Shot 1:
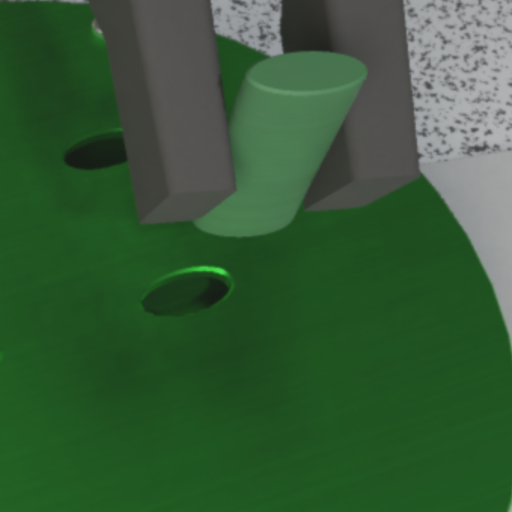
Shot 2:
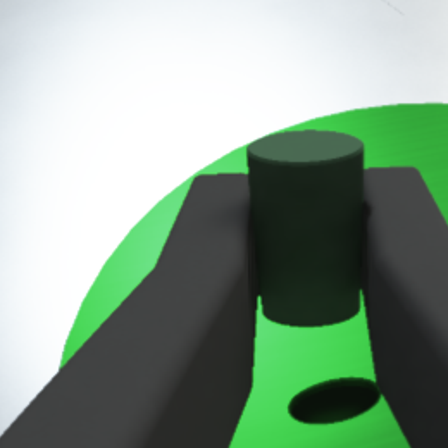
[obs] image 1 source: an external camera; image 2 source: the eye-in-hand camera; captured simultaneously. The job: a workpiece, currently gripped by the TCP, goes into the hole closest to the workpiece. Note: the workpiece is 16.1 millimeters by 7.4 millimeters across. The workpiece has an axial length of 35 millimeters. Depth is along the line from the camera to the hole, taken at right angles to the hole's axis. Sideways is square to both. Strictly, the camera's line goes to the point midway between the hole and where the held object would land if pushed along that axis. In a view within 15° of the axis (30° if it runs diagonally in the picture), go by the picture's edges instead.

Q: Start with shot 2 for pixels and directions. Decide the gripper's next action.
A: Swing the workpiece's upper end 4° to the near side, pivoting on its tip. Twist it 13° counterclockwise, as seen from its upper end. Move the workpiece 4.2 mm right and 2.5 mm to the near side. Then guide it straight in.
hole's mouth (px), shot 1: (186, 291)
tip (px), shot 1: (242, 218)
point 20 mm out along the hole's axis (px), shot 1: (207, 224)
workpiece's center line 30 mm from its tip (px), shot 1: (296, 96)
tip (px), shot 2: (311, 311)
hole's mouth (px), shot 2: (334, 400)
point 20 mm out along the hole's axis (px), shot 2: (336, 340)
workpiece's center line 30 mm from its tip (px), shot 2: (305, 173)
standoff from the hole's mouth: 24.7 mm
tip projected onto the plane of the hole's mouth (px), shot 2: (312, 388)
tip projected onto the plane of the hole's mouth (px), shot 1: (212, 302)

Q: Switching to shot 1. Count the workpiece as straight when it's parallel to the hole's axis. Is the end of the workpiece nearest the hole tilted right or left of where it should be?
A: left

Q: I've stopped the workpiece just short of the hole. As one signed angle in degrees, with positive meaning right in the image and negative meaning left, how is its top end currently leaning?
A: 3°
